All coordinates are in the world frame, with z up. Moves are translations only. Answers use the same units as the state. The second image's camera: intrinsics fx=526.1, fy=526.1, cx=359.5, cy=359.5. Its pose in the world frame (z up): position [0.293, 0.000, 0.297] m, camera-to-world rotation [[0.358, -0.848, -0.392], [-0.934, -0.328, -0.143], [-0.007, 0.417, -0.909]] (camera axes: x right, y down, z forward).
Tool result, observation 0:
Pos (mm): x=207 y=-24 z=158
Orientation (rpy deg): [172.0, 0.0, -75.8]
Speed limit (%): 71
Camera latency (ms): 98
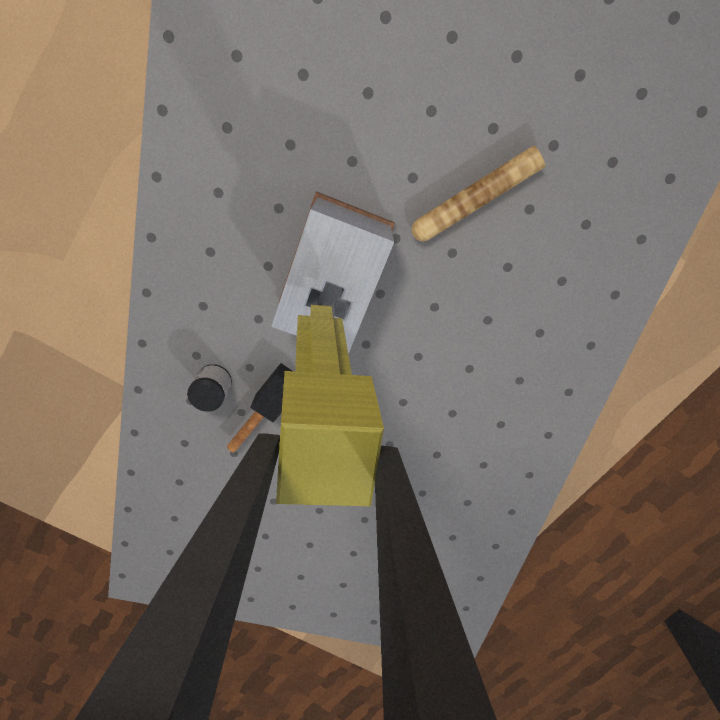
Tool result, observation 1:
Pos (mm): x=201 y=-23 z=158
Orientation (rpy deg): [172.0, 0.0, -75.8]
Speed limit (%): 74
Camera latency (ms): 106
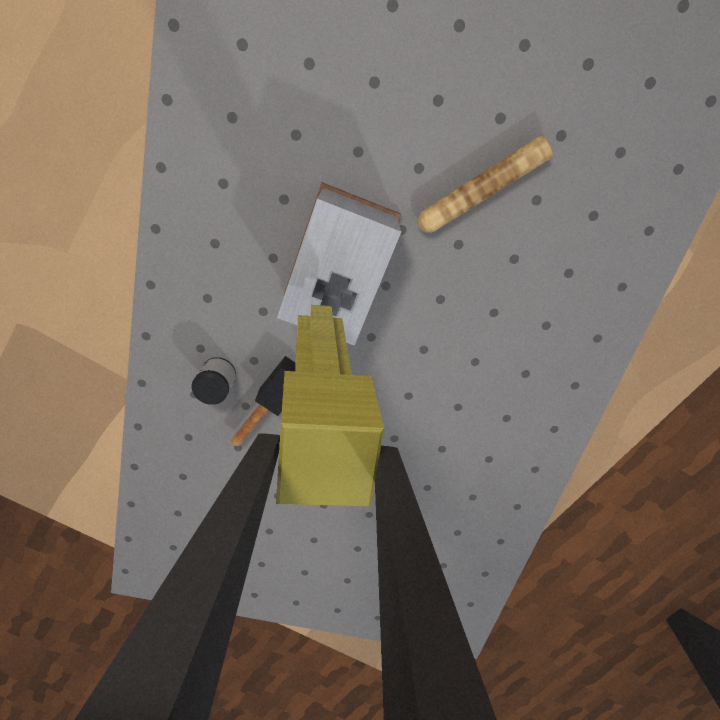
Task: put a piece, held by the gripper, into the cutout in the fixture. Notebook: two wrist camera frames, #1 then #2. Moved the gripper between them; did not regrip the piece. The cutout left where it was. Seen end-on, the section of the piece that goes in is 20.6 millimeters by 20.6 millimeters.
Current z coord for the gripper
158 mm
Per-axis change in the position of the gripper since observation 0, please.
x=-6 y=1 z=0
